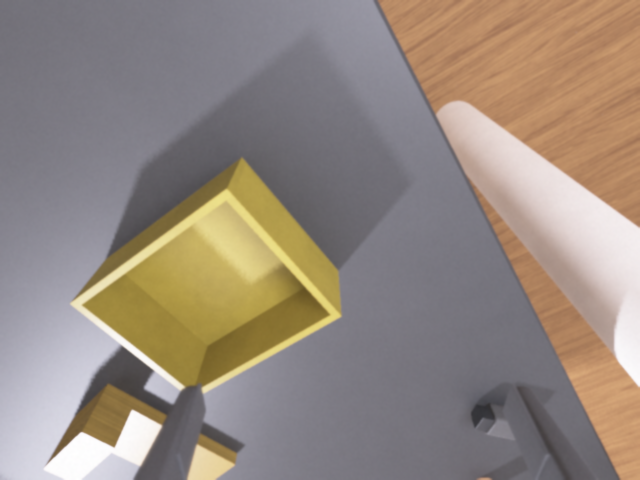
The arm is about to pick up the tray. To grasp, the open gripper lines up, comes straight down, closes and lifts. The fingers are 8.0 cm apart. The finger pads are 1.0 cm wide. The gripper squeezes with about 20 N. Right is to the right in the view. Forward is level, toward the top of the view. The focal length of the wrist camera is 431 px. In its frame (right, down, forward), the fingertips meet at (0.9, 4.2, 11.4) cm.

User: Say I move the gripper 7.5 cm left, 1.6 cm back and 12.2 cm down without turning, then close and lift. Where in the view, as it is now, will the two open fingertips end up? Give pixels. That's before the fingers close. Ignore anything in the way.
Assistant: (119, 231) and (271, 231)

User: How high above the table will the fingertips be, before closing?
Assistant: 2.4 cm

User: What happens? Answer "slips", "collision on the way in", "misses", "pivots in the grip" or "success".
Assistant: collision on the way in

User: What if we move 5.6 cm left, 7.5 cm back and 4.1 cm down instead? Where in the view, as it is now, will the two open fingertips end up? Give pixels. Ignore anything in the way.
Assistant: (120, 439) and (305, 439)

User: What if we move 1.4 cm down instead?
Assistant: (215, 356) and (487, 357)

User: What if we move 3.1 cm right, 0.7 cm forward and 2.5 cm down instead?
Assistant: (321, 314) and (582, 315)

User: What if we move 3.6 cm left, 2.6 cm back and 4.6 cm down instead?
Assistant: (147, 346) and (354, 347)

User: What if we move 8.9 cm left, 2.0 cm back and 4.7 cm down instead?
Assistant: (7, 332) and (217, 332)

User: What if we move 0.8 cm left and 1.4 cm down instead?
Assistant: (189, 357) and (462, 358)

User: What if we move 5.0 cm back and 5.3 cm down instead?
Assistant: (248, 377) and (434, 377)
